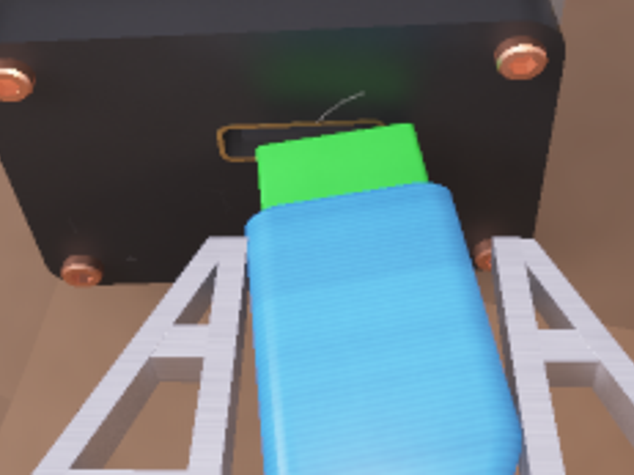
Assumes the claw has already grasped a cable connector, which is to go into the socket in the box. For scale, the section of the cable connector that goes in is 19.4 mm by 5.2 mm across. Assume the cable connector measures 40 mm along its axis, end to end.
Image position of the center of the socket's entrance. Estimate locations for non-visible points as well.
(302, 140)
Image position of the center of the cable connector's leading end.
(335, 145)
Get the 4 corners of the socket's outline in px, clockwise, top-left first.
(221, 129), (381, 122), (381, 151), (226, 158)
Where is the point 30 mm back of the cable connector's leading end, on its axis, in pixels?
(387, 423)
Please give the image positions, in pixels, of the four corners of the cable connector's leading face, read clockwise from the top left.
(255, 144), (413, 120), (412, 145), (259, 169)
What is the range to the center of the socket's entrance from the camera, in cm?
11.2 cm
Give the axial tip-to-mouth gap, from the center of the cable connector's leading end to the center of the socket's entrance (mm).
2.6 mm
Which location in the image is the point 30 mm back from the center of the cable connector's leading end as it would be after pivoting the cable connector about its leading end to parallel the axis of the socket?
(345, 424)
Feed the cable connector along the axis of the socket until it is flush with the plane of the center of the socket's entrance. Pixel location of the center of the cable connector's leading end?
(335, 127)
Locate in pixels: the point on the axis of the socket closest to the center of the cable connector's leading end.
(302, 158)
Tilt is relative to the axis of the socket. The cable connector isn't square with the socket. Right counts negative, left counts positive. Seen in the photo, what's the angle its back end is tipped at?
-8°
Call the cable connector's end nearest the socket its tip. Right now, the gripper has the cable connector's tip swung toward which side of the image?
Left
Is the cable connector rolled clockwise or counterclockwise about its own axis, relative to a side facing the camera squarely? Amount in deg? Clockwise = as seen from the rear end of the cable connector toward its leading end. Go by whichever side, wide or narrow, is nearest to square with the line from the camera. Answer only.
Clockwise, 4 degrees
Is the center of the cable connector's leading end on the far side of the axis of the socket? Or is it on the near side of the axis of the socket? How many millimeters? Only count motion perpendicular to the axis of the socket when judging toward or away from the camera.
Near side, 2.5 mm
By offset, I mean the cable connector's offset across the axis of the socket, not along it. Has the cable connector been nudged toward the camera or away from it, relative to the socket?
Toward it
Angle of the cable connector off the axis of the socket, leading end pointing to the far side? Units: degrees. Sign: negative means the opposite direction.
-2
